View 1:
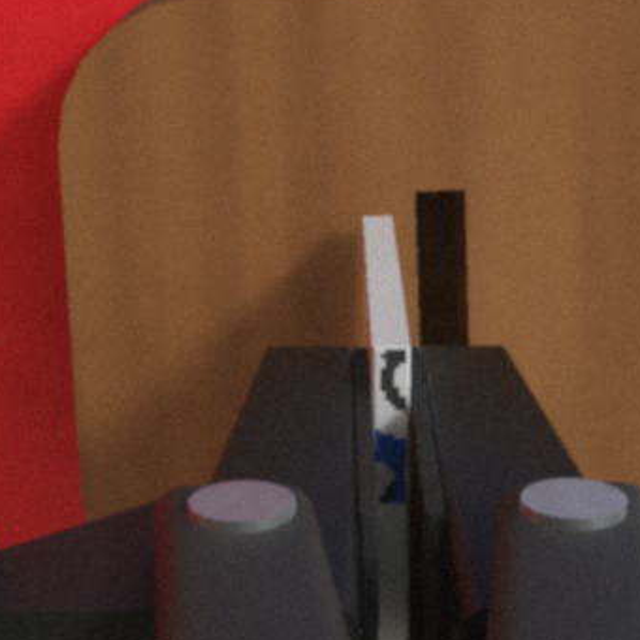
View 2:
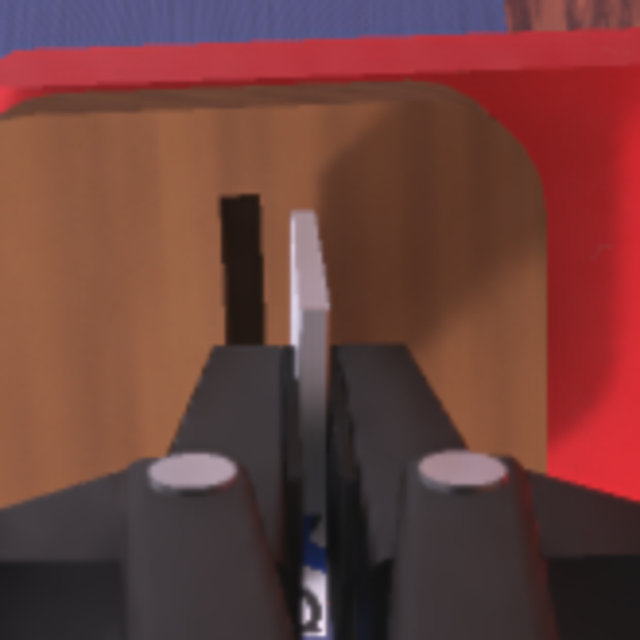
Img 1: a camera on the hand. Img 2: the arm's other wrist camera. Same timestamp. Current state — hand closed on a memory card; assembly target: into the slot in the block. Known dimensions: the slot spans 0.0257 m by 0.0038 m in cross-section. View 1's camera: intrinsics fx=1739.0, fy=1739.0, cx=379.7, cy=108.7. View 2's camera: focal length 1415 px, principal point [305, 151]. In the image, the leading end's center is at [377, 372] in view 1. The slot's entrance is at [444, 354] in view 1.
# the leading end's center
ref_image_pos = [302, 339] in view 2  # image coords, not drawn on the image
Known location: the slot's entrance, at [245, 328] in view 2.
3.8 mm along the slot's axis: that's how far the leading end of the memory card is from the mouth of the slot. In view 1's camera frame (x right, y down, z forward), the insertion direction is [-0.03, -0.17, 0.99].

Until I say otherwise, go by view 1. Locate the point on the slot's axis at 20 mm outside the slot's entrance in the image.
[463, 447]
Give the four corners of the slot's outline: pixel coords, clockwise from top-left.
[414, 191], [465, 189], [473, 511], [424, 513]
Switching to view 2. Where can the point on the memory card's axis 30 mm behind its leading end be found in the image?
[312, 465]
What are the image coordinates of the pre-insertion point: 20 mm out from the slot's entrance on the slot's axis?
[241, 401]
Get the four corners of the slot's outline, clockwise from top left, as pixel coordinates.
[219, 195], [260, 194], [270, 457], [230, 459]
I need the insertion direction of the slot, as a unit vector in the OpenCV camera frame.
[-0.03, -0.17, 0.99]
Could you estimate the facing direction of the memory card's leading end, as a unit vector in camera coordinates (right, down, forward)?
[-0.03, -0.17, 0.99]
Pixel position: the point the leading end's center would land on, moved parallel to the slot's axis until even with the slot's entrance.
[301, 326]
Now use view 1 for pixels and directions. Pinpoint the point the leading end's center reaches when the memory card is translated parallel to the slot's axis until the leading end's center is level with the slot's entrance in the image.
[375, 356]
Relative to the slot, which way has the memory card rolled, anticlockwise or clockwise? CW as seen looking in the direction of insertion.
Clockwise
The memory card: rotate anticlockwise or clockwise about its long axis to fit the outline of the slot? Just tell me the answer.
Anticlockwise
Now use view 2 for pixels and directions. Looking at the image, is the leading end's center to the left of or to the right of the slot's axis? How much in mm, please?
Right, 5 mm
